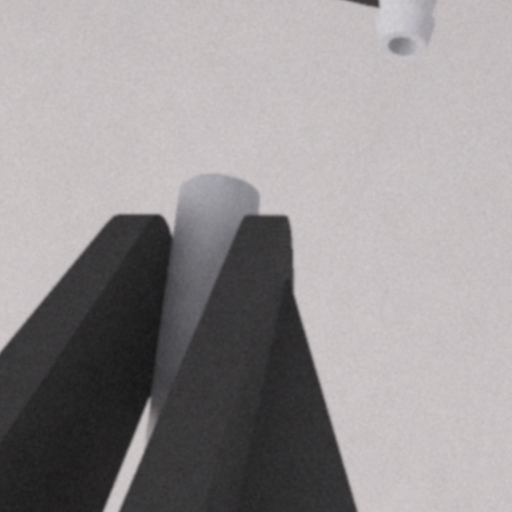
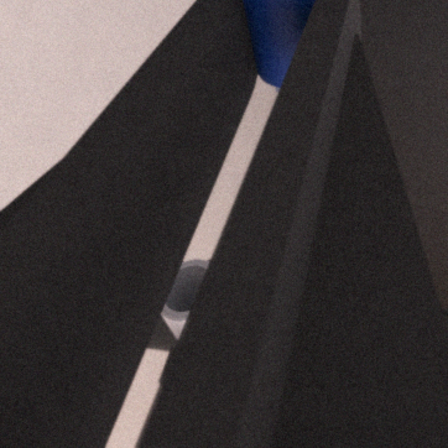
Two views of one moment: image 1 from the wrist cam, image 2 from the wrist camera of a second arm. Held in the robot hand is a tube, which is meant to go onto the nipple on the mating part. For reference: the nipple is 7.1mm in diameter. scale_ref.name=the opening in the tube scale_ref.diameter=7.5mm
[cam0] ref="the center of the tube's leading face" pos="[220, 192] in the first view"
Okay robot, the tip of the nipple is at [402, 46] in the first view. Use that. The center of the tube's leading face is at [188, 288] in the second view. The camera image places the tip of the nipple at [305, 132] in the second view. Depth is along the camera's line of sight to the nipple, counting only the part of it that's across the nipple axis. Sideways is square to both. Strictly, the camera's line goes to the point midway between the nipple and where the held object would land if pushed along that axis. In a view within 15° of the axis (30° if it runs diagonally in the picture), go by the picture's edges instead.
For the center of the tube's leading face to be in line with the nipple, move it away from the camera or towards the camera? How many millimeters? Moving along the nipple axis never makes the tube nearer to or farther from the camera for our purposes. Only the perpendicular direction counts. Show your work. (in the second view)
The second view: leading end at [188, 288], nipple at [305, 132]
The first view: leading end at [220, 192], nipple at [402, 46]
Let g be the gap along the axis, d the offset away from the second view's camera, and s the offset to the right in the second view
s ≈ -23.4 mm
In the second view it looks 20.4 mm out along the axis: 0.7 g - 0.71 d - 0.1 s = 20.4
In the first view it looks 20.4 mm out along the axis: 0.8 g + 0.25 d - 0.54 s = 20.4
Solving: g = 13.5 mm, d = -12.1 mm
Final answer: 12.1 mm away
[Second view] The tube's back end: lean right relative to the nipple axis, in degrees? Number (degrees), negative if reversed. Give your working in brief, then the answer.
Leading end at [188, 288]
10 mm back along its center line: [204, 317]
If it were straight, that would be at [200, 321]
The difference has a component of 4.4 px right
At about 6.61 px/mm, that's 4.4 / 6.61 = 0.7 mm
Its back end leans asin(0.7 / 10) = 4° that way, so its leading end points left
Final answer: 4
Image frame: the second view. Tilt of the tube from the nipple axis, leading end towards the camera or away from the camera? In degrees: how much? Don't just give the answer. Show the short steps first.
Leading end at [188, 288]
10 mm back along its center line: [204, 317]
If it were straight, that would be at [200, 321]
The difference has a component of 3.2 px away from the camera
At about 5.38 px/mm, that's 3.2 / 5.38 = 0.6 mm
Its back end leans asin(0.6 / 10) = 3° that way, so its leading end points towards the camera
Final answer: 3 degrees towards
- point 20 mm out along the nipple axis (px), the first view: [387, 198]
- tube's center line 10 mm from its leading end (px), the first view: [212, 265]
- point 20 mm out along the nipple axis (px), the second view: [316, 206]
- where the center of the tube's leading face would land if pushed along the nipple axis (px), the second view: [168, 235]
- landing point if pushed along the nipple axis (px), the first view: [238, 102]
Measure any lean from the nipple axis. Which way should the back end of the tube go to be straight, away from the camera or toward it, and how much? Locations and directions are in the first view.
Away from the camera, 3 degrees.
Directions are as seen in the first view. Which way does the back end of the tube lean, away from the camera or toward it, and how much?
Toward the camera, 3 degrees.
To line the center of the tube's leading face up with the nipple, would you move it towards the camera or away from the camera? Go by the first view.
towards
